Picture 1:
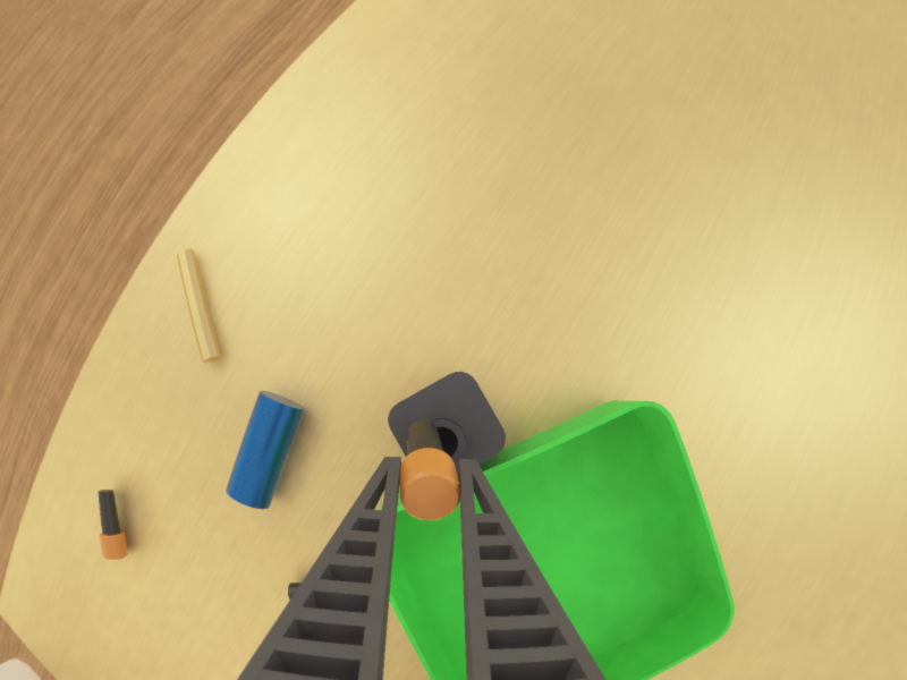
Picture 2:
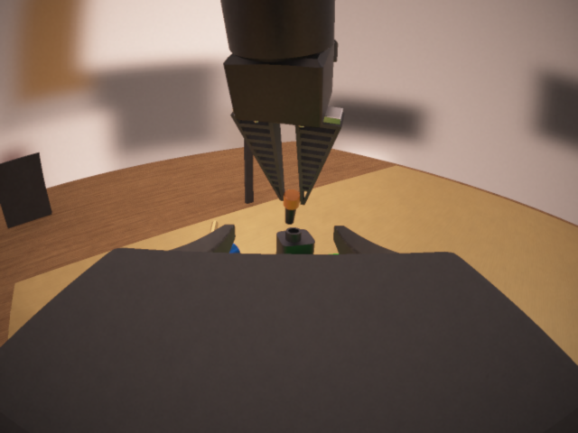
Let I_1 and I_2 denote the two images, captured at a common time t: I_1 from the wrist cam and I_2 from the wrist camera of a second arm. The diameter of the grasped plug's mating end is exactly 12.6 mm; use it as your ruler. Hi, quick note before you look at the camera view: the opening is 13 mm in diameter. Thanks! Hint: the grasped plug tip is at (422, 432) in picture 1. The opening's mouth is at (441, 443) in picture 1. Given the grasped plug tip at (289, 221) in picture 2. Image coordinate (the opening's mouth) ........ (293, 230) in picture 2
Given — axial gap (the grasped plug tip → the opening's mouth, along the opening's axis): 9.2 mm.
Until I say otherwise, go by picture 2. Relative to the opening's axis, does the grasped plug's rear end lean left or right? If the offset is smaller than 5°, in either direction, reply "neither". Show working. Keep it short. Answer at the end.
Tip at (289, 221)
30 mm back along its center line: (291, 203)
If it were straight, that would be at (290, 197)
The difference has a component of 1.3 px right
At about 0.91 px/mm, that's 1.3 / 0.91 = 1.4 mm
Its rear end leans asin(1.4 / 30) = 3° that way, so its tip points left
Answer: neither

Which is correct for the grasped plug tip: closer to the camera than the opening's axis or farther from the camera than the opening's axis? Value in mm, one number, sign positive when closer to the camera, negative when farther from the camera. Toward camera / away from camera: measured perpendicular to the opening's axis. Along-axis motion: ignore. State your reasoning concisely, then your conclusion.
Tip at (289, 221), opening at (293, 230)
Gap along the axis ≈ 9.2 mm
Pushed straight in, it lands at (289, 228)
Its miss has a component of 2.3 px farther from the camera
Scale that way ≈ 0.39 px/mm
Offset = 2.3 / 0.39 = 5.9 mm
Answer: -5.9

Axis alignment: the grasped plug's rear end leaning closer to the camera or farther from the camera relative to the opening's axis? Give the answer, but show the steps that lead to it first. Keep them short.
If it were straight, the grasped plug would be seen about 65° from end-on
It's seen about 42° from end-on
Its rear end leans 65 - 42 = 23° closer to the camera, so its tip points farther from the camera
Answer: closer

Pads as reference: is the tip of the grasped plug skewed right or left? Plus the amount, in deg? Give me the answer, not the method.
left, 5°

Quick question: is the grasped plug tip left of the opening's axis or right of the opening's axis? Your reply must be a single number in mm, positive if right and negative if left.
-5.4

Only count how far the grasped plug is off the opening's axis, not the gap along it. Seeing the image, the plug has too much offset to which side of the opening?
The left
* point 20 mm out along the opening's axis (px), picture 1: (439, 448)
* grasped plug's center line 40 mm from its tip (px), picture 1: (430, 492)
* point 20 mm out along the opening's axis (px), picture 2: (294, 215)
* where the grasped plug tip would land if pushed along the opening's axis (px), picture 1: (424, 431)

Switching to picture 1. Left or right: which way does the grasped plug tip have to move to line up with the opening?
right

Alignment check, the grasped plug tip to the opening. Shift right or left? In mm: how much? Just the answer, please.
right, 6.5 mm
